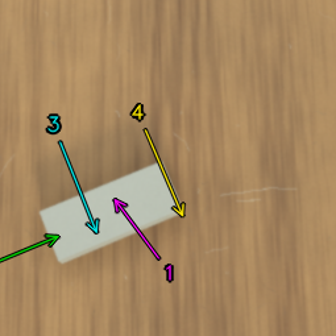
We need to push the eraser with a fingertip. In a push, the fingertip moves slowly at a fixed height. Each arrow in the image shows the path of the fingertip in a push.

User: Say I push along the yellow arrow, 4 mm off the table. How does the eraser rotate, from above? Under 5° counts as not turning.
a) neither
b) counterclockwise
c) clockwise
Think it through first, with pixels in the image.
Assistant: The push goes from (145, 129) to (182, 215).
In the image, it goes mostly down.
The center of mass is at (111, 212).
The push's line passes right of the center of mass.
Pushing down, right of the center of mass, turns it clockwise.
Answer: c
